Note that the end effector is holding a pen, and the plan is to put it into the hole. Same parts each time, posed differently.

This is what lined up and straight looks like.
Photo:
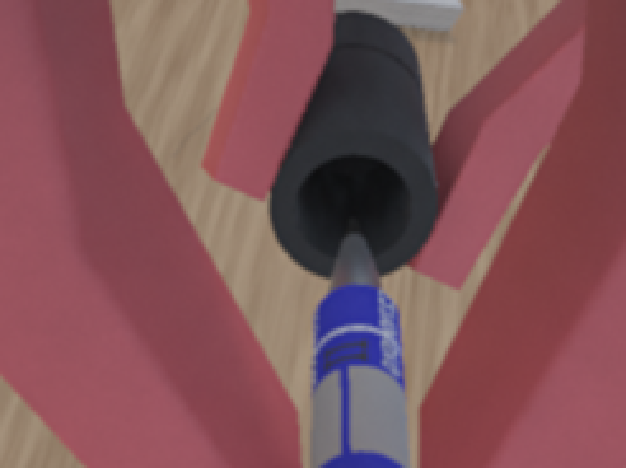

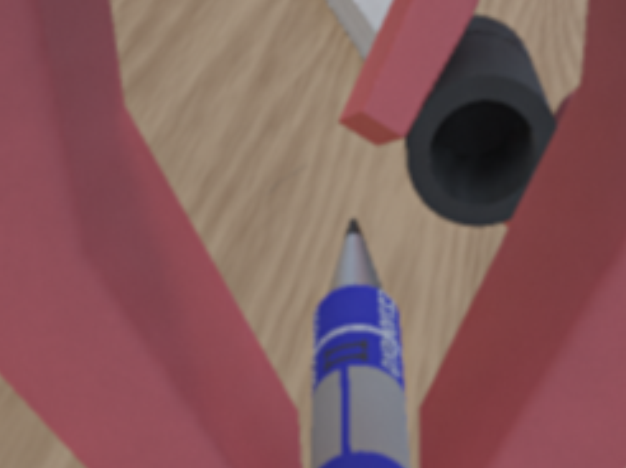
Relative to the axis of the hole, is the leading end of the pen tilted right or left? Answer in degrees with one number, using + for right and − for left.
-1

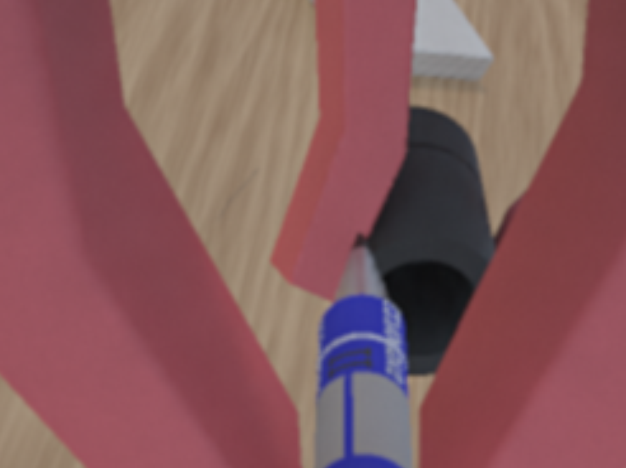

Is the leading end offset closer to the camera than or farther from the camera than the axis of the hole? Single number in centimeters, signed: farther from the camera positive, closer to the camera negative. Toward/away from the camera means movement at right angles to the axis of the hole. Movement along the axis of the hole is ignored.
-1.32

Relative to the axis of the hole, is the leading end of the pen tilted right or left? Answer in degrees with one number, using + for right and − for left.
1

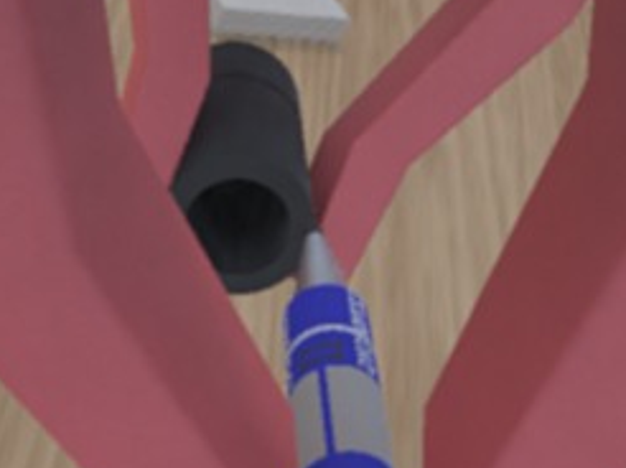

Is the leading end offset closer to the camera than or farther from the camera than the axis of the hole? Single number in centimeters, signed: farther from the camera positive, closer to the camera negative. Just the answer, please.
-0.92

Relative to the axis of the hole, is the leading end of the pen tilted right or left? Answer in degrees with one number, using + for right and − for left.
0

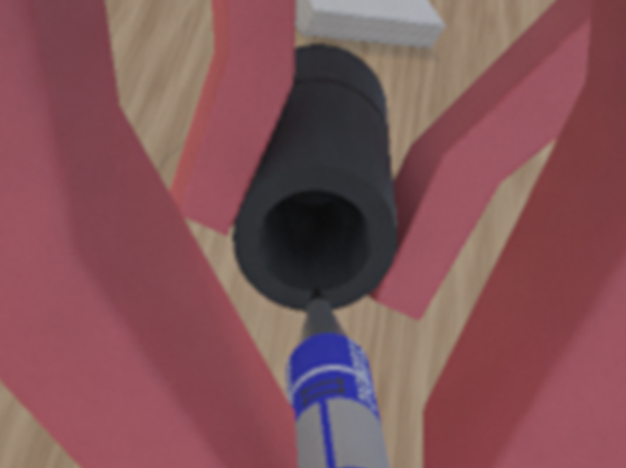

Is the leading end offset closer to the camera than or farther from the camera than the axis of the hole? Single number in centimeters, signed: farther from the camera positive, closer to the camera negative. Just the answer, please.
0.56

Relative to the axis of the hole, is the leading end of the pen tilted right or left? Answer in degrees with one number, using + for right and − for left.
-4

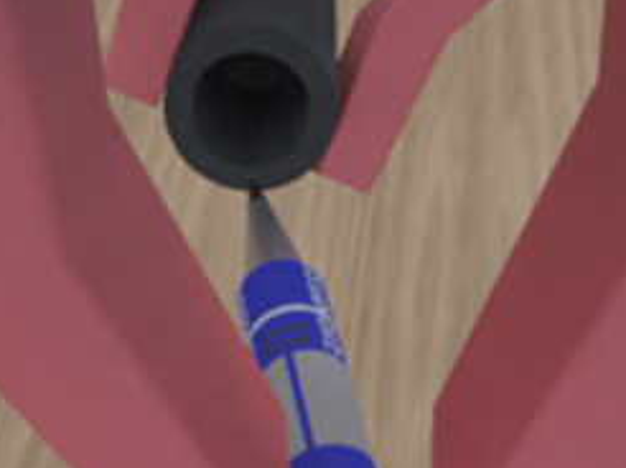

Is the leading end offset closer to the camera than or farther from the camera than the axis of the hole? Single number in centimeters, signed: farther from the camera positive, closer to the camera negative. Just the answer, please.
0.67

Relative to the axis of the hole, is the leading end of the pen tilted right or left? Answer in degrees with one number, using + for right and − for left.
-11

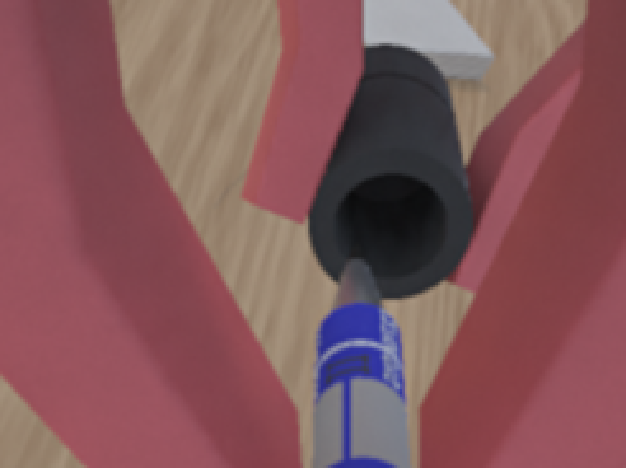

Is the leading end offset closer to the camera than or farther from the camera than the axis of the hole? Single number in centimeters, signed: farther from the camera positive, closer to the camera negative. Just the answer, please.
0.01

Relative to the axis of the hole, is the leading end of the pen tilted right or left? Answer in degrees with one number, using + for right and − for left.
0

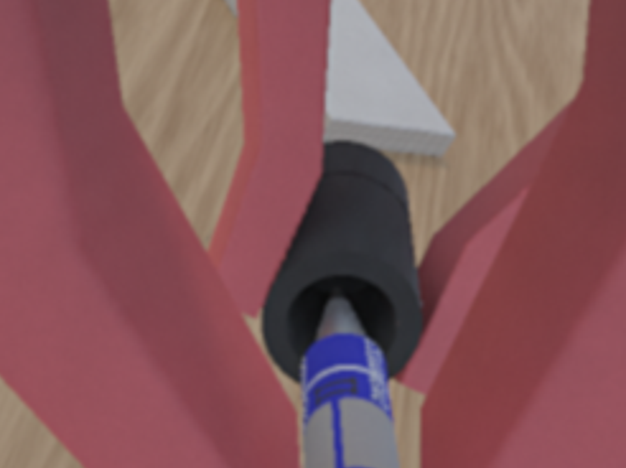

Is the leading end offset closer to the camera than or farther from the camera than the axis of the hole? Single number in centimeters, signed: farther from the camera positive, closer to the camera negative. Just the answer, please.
-0.59

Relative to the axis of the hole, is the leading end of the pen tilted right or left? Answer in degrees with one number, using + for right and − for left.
-2
